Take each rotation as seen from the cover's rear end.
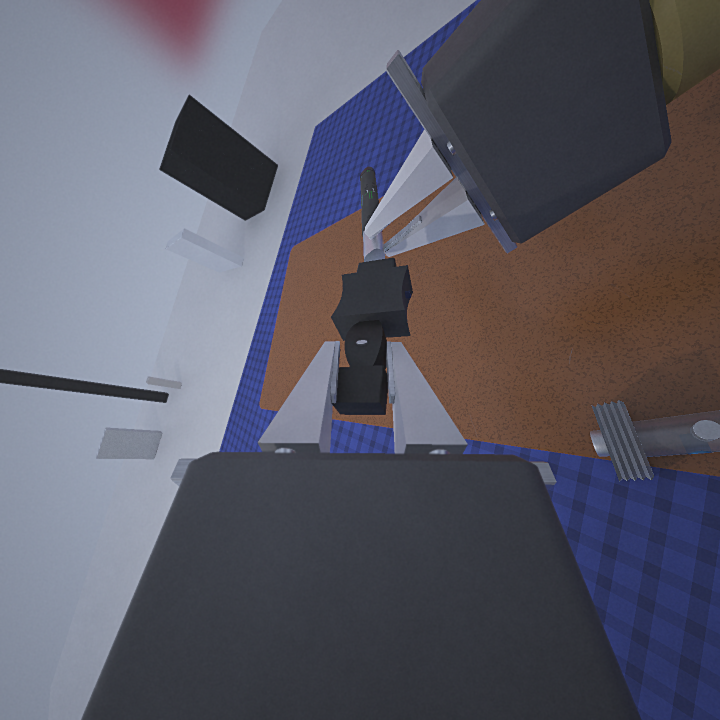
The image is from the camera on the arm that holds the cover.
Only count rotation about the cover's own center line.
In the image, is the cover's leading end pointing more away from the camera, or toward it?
away
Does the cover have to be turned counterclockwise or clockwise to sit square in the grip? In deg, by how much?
16° clockwise
